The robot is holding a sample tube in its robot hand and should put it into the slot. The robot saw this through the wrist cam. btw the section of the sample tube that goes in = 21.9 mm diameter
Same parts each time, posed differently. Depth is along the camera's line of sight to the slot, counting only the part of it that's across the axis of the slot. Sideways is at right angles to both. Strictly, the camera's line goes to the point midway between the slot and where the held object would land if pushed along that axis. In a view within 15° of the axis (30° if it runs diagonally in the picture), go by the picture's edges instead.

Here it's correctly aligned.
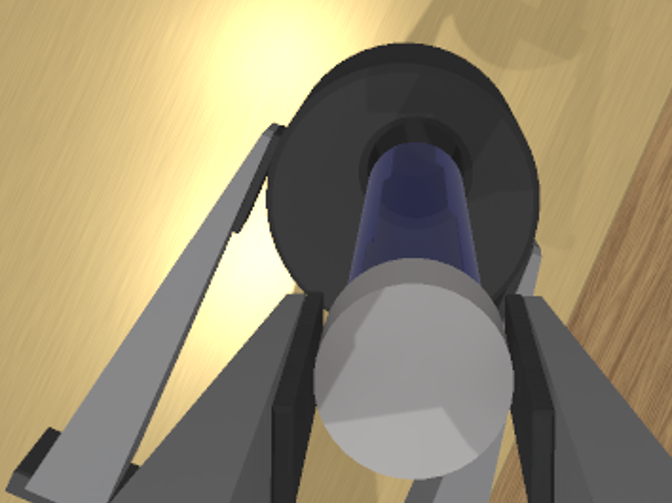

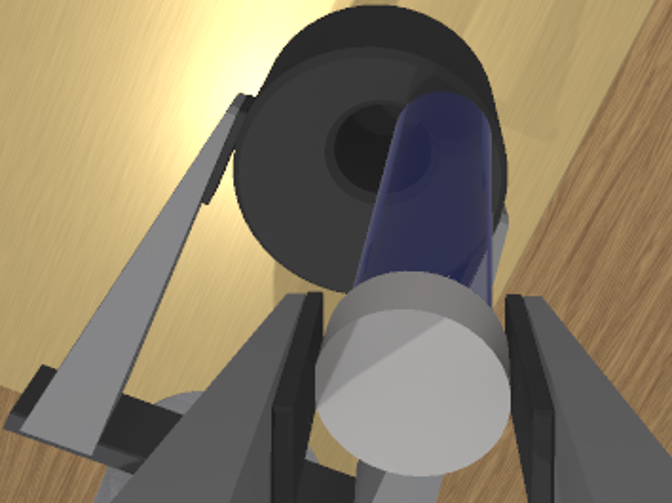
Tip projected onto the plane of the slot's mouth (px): [442, 118]
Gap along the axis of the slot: 8 mm

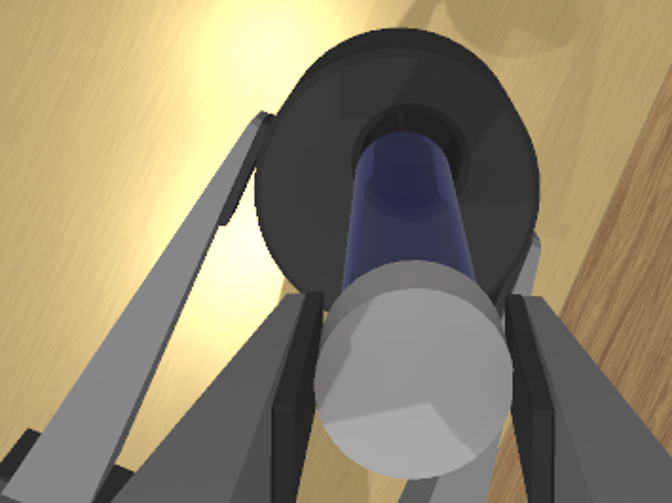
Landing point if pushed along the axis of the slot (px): [403, 172]
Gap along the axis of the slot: 3 mm

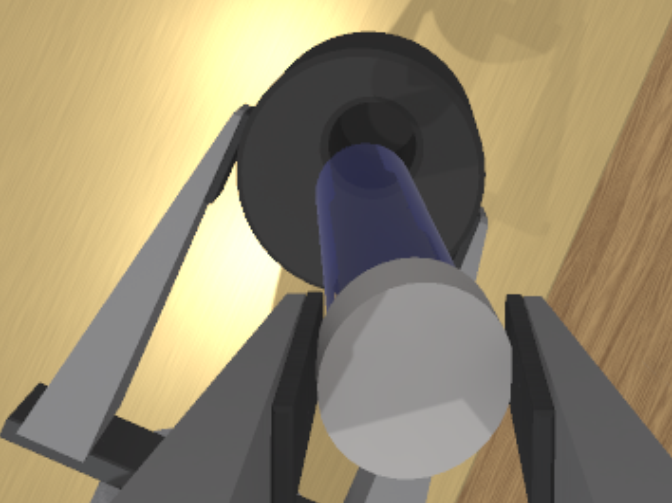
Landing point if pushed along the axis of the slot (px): [371, 151]
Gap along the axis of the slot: 30 mm

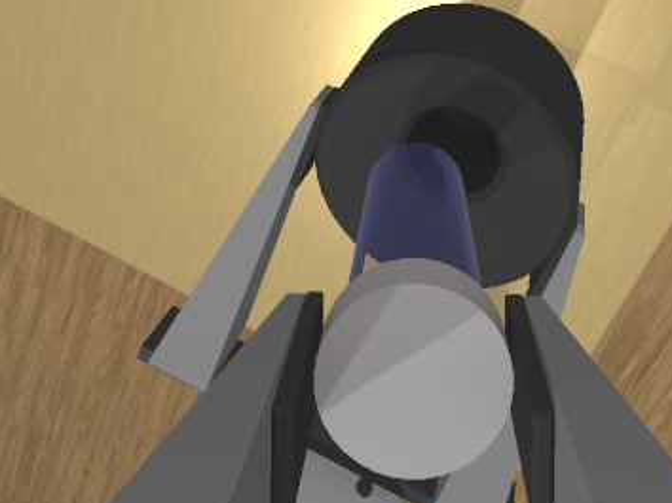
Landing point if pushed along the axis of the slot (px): [429, 155]
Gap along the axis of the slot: 14 mm

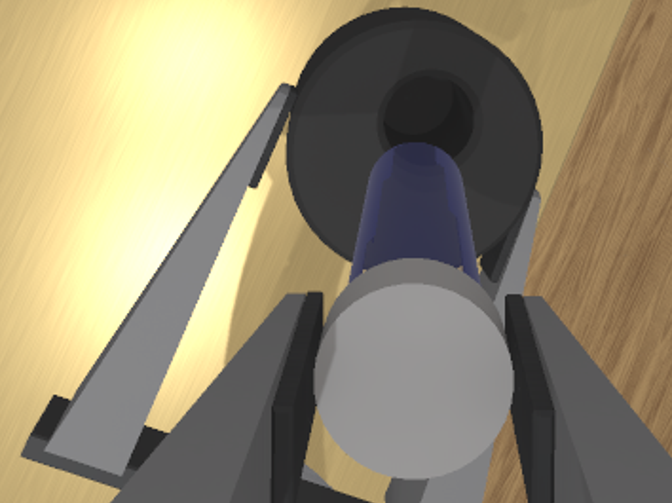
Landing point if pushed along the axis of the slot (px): [404, 159]
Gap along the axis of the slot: 22 mm

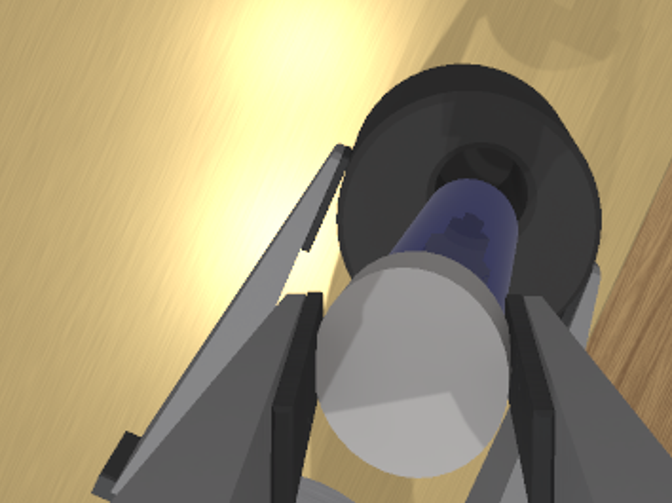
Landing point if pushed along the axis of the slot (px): [466, 196]
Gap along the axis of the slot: 19 mm
